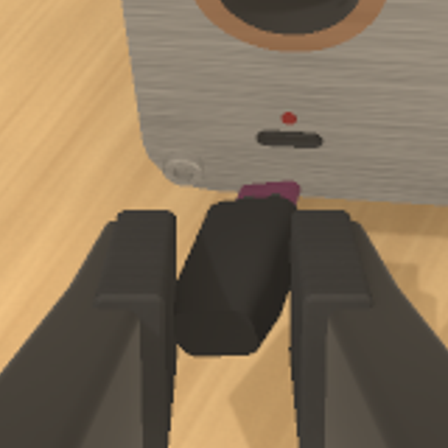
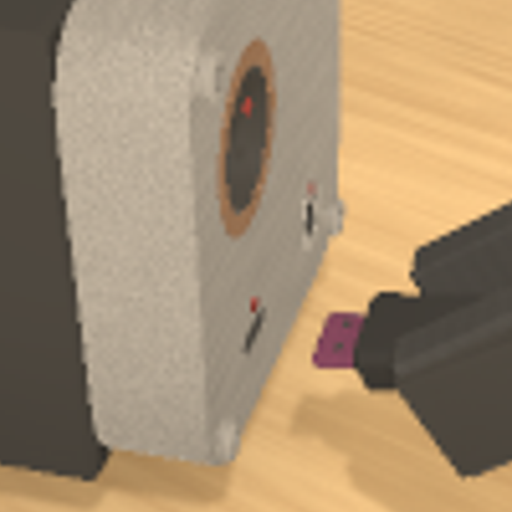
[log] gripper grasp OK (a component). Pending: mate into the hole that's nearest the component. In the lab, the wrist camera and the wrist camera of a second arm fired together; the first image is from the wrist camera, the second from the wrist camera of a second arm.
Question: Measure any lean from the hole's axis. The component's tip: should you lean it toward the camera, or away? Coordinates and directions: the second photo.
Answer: toward
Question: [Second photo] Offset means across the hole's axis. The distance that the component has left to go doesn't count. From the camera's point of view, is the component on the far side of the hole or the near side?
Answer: The near side
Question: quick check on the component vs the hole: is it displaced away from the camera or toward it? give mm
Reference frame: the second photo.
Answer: toward the camera, 2 mm
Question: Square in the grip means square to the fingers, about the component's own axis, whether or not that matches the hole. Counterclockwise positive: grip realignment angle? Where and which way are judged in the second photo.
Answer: -17°
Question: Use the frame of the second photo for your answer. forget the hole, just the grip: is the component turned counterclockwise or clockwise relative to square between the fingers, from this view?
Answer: counterclockwise
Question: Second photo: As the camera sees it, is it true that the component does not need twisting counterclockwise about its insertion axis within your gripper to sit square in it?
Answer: Yes
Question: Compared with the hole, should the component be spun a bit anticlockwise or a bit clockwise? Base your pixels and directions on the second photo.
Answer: clockwise
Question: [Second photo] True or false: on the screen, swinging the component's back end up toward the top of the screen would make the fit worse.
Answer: True
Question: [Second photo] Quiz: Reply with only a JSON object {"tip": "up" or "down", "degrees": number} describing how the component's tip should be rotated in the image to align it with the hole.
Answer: {"tip": "up", "degrees": 6}
